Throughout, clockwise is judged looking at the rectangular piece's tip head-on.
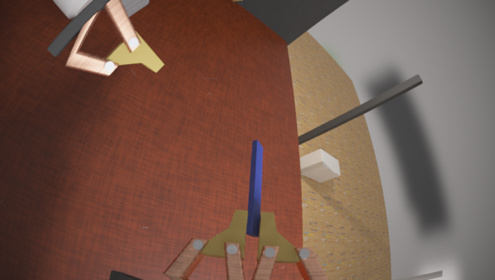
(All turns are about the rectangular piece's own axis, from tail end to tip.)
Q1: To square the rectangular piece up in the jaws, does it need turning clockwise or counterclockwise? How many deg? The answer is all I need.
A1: 25.8° counterclockwise
